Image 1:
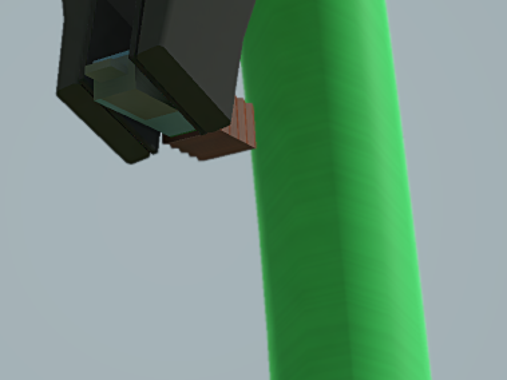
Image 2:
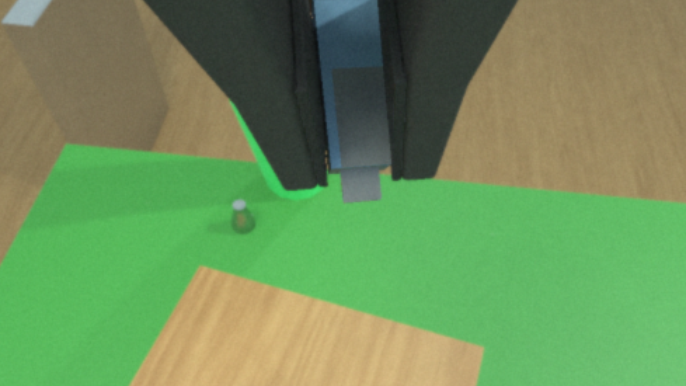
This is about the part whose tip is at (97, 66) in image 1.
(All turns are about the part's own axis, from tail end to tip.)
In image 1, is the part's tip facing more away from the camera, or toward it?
toward

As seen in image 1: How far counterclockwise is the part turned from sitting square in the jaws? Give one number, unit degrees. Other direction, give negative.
-7.2

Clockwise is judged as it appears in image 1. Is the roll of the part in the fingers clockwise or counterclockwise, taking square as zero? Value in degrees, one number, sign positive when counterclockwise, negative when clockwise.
-7.2

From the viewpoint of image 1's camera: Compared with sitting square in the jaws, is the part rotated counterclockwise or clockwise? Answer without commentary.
clockwise

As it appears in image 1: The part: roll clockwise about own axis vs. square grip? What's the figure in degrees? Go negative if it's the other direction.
+7.2
